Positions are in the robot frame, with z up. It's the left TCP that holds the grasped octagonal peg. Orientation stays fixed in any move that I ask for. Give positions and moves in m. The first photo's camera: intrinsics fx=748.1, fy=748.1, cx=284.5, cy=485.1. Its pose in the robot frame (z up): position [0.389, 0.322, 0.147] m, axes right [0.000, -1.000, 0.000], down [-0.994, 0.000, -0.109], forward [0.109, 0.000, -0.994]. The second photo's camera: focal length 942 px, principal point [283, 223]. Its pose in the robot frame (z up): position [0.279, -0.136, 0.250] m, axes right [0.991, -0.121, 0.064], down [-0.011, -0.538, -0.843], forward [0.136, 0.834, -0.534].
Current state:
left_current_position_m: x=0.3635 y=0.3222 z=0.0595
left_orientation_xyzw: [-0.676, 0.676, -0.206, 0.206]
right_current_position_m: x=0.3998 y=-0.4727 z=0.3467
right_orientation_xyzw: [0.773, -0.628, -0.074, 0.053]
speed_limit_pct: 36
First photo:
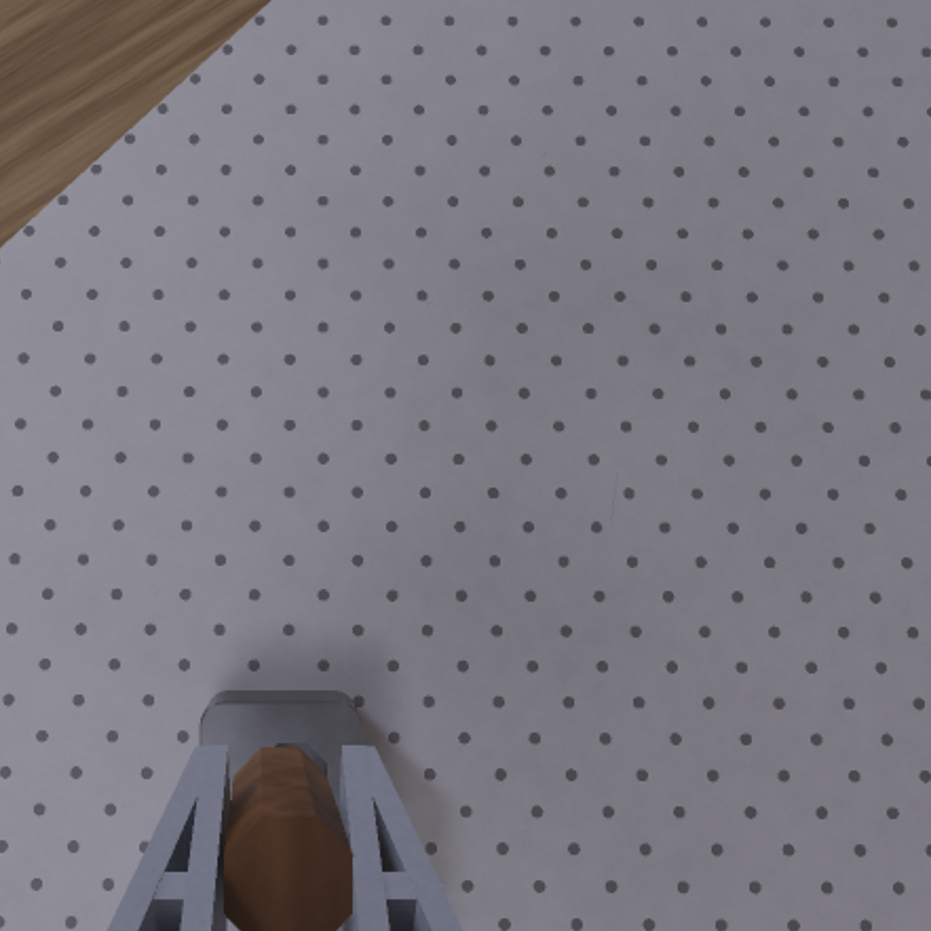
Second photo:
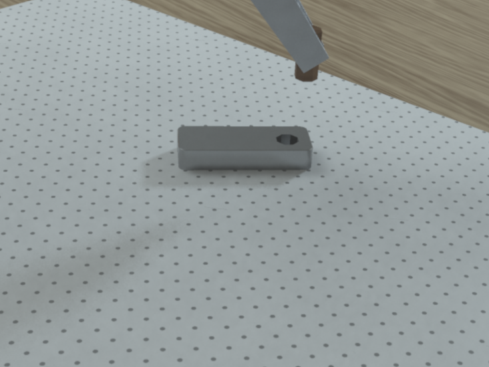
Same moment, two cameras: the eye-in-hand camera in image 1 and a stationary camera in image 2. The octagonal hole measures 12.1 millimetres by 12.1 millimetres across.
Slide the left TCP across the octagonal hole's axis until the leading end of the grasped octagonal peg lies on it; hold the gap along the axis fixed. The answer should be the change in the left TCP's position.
x=-0.0077 y=-0.0020 z=0.0000
